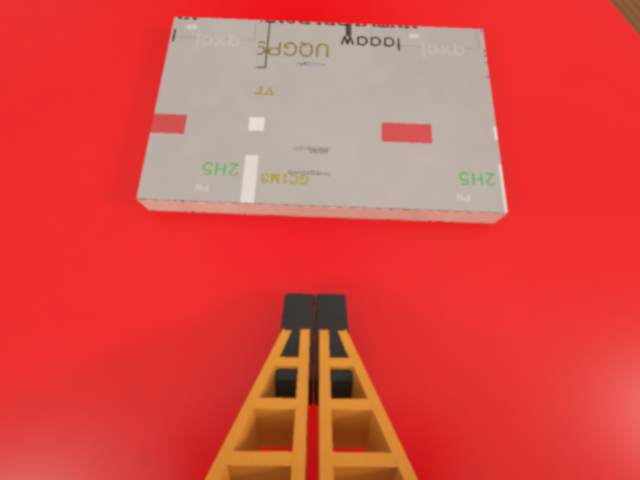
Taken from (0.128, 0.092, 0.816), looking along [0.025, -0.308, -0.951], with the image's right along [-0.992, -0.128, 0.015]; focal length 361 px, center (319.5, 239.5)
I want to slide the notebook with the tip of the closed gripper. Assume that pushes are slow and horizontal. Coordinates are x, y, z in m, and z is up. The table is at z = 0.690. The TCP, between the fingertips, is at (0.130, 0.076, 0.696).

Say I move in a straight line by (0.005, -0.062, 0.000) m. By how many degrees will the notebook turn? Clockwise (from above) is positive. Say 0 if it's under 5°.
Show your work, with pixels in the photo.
The push goes from (315, 306) to (324, 142).
In the photo, it goes mostly up.
The center of mass is at (325, 115).
The push's line passes through the center of mass.
Pushing up, through the center of mass, slides it with almost no turn.
Answer: 0

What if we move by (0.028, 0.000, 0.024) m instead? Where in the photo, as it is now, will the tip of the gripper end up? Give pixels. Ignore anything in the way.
(210, 280)

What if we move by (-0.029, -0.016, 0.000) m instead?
(404, 271)

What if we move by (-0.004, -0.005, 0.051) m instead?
(339, 249)
